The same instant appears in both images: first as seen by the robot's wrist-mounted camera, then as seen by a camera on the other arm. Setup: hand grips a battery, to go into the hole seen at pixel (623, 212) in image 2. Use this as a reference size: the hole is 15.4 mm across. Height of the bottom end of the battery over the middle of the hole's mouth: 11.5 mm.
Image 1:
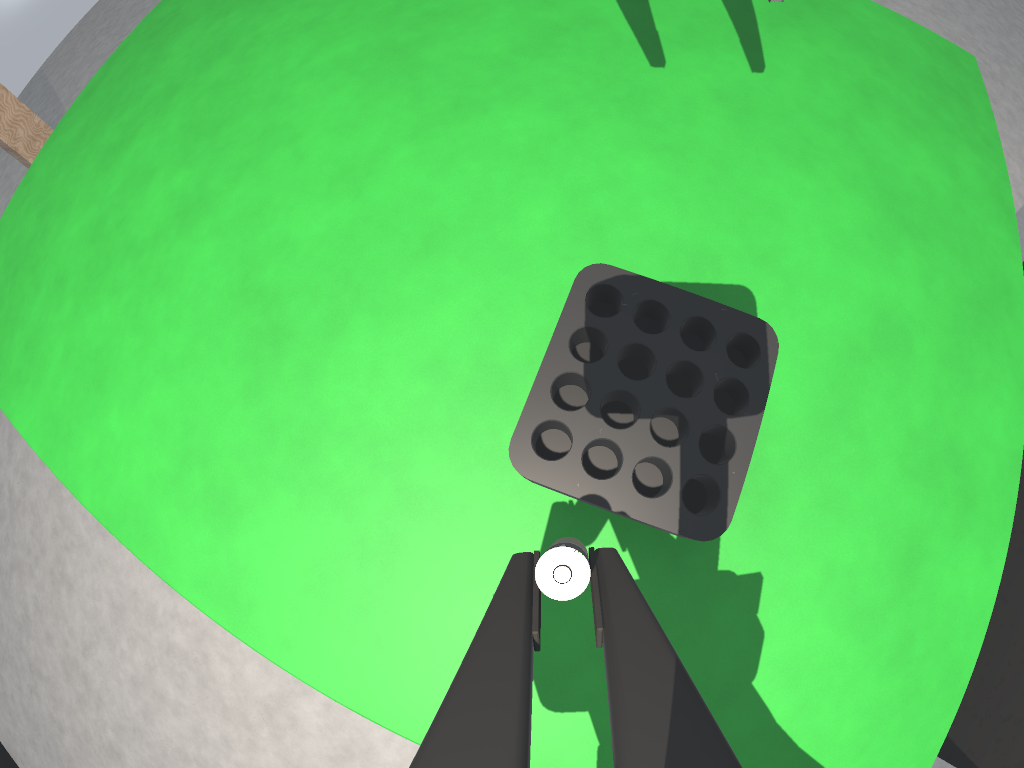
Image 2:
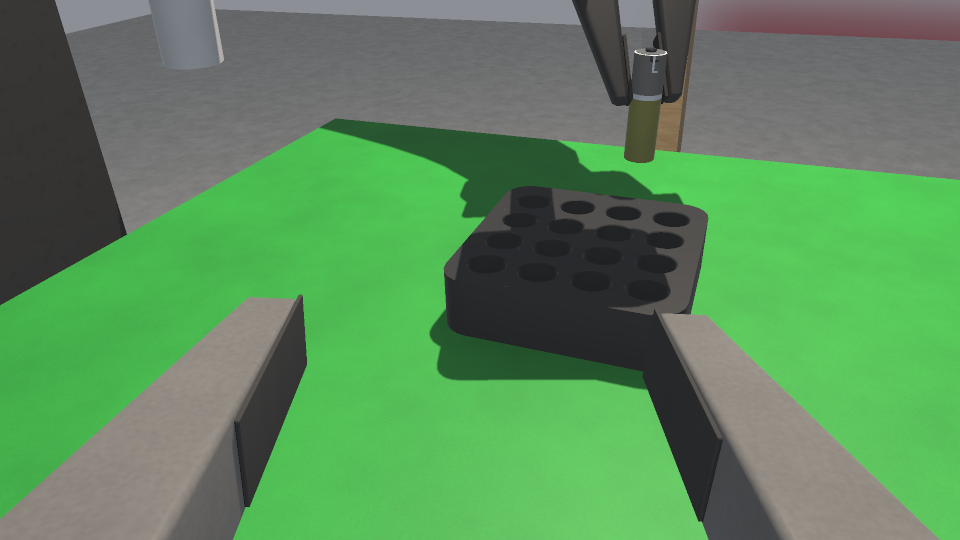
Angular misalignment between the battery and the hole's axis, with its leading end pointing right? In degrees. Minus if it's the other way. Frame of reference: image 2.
-1

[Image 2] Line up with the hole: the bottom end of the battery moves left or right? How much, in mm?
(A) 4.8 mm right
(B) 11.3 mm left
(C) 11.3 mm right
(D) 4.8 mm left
D

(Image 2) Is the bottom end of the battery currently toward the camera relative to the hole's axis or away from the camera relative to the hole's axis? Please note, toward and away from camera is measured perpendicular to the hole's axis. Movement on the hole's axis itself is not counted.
Away
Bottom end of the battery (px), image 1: [567, 556]
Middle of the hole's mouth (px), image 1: [602, 458]
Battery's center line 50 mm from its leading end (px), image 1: [562, 573]
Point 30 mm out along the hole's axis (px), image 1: [608, 448]
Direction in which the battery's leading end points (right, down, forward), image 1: [0.14, 0.25, 0.96]
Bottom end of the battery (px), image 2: [638, 158]
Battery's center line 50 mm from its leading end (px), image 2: [650, 51]
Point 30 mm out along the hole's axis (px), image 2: [628, 147]
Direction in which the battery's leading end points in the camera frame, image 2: [0.00, 0.87, 0.49]
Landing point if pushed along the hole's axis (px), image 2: [636, 180]
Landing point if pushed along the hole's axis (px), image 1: [567, 554]
